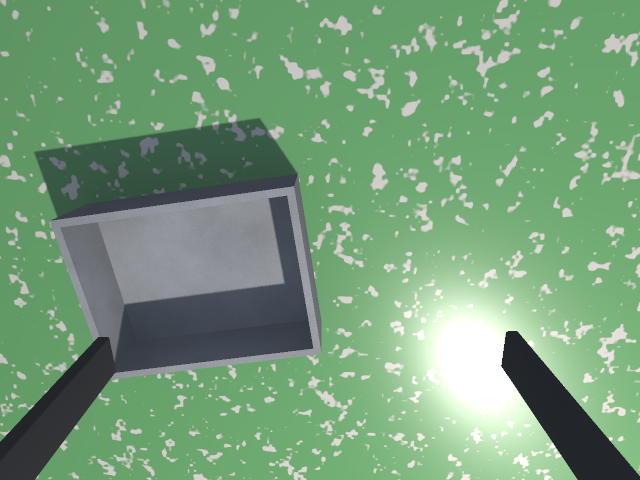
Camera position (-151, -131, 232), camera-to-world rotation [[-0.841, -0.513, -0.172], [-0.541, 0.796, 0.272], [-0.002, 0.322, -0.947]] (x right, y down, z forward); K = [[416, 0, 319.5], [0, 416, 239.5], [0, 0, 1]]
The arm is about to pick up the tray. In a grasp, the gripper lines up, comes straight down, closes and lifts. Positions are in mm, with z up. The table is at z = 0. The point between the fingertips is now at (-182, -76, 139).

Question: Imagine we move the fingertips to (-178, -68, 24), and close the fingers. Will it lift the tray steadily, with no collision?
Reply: Yes

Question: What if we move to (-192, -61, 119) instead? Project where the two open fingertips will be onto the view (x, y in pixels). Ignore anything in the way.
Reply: (153, 367) and (468, 363)

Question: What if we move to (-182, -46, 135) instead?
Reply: (78, 419) and (427, 415)

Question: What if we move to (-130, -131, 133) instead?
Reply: (3, 43) and (471, 34)

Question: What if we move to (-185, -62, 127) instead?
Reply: (121, 369) and (461, 364)
